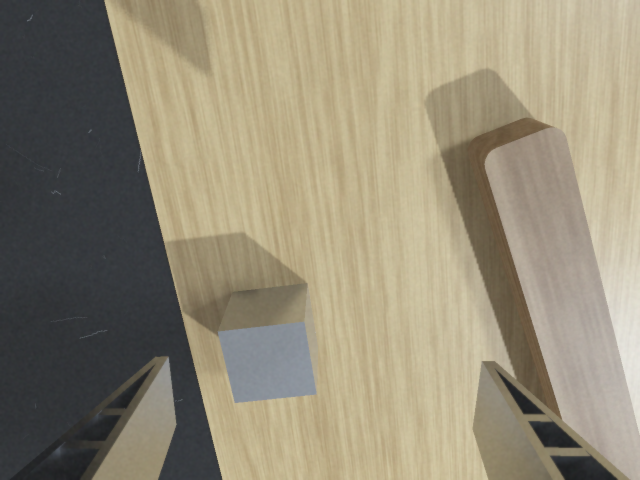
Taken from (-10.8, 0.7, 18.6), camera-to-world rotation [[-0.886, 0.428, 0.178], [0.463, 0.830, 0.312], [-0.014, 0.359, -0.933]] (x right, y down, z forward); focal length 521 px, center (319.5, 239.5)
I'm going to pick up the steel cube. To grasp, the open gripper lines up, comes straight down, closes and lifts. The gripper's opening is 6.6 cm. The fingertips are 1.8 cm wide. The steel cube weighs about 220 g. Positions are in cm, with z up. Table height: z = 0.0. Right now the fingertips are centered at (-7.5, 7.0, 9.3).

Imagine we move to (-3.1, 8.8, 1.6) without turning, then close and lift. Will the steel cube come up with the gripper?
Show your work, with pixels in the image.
Open fingertips: (158, 343) and (331, 345)
Their height above the table: 1.6 cm
Way in: clear.
The fingers overlap it by 1.4 cm from their tips.
Width at the pads: 3.1 cm
Once gripped, the pads press on it head-on.
Weight: about 220 g
Center of mass: (272, 340), 0.1 cm horizontally from the middle of where it's gripped
The pads can hold that.
Answer: Yes

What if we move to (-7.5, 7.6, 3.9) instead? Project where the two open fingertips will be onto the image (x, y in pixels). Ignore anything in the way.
(230, 299) and (439, 302)

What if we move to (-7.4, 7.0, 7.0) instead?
(193, 337) and (449, 340)

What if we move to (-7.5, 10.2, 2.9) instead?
(273, 345) and (462, 348)

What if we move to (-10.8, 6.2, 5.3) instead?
(299, 232) and (543, 235)

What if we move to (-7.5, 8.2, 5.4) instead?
(230, 339) and (457, 342)

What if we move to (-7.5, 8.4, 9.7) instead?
(203, 451) and (506, 456)

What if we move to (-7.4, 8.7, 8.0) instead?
(222, 411) and (488, 415)
